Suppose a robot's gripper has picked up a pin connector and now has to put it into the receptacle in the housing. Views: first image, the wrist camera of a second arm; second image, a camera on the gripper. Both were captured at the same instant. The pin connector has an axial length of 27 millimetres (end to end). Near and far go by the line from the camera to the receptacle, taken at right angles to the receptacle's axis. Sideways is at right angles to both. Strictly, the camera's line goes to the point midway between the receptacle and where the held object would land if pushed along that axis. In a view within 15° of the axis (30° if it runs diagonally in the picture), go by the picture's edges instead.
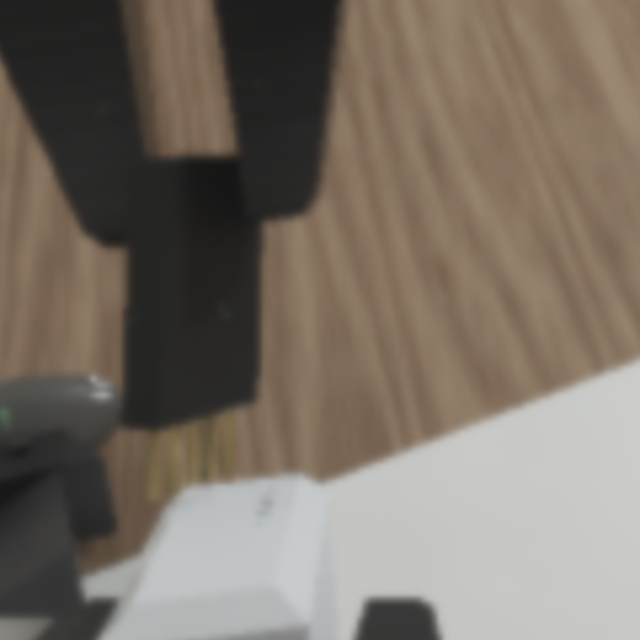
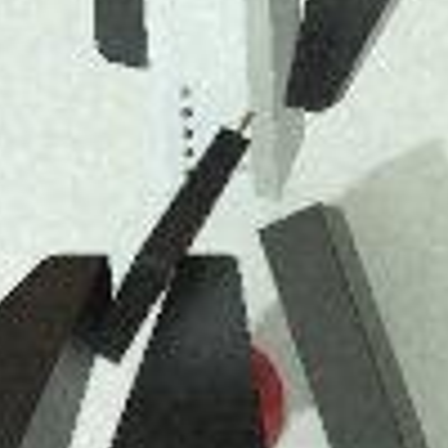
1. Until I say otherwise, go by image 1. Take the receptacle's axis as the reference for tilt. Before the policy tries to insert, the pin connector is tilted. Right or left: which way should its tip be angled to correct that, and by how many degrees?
Right, 6 degrees

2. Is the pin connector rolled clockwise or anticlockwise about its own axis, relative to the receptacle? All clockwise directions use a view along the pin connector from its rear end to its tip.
Clockwise

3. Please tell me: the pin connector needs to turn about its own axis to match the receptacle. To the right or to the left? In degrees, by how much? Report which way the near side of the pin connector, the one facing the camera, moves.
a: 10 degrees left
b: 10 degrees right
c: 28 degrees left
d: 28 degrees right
d

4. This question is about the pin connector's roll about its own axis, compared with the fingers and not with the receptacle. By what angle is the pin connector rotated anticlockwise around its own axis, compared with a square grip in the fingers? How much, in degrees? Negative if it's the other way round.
-28

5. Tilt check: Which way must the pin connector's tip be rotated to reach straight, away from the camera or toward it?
The tip must be rotated 2° away from the camera.

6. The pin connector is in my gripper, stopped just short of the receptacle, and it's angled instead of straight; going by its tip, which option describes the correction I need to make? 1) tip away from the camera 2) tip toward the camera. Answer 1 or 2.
1
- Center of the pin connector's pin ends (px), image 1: (191, 486)
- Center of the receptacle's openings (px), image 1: (263, 503)
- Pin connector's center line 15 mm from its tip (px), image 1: (196, 299)
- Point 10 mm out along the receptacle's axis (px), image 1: (254, 381)
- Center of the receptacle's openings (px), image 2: (187, 133)
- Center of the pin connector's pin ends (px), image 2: (231, 146)
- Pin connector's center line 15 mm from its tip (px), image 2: (177, 231)
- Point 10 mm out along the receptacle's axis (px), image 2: (158, 183)
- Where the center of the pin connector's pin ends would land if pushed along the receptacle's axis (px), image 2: (236, 137)
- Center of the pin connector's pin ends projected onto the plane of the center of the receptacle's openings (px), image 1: (193, 511)

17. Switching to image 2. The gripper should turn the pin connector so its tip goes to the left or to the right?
So the tip goes to the left.

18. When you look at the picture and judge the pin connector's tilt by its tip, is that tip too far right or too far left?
The tip is too far right.

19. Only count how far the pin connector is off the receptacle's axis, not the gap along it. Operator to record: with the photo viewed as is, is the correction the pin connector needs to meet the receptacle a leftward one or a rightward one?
Leftward

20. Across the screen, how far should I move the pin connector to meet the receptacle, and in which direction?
5.0 mm to the left
